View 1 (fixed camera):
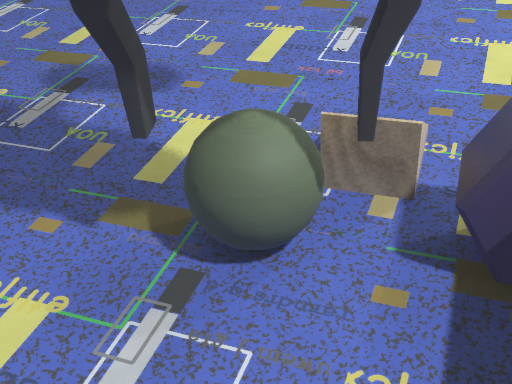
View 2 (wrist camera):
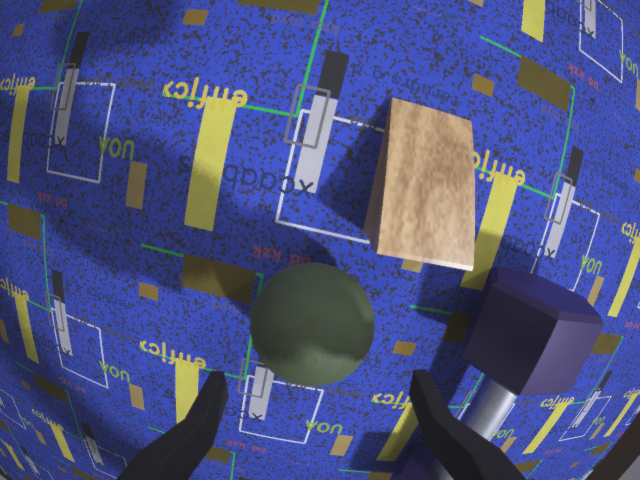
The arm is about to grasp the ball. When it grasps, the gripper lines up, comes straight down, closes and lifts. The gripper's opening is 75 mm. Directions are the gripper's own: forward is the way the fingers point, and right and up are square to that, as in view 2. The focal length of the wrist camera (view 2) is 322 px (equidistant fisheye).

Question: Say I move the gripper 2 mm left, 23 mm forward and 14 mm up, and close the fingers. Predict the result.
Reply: It's held firmly, and lifts cleanly.

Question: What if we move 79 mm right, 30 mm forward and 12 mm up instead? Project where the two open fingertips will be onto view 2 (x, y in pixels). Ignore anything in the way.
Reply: (407, 321) and (534, 310)

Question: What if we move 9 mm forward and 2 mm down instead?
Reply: (232, 375) and (405, 373)

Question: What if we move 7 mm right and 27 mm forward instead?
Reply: (254, 349) and (410, 346)

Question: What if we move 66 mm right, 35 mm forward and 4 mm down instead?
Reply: (375, 346) and (503, 334)

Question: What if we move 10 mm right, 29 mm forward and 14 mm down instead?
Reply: (263, 371) and (412, 367)

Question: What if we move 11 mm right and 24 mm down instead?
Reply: (260, 425) and (426, 419)

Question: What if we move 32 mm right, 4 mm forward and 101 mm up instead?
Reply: (298, 114) and (509, 127)
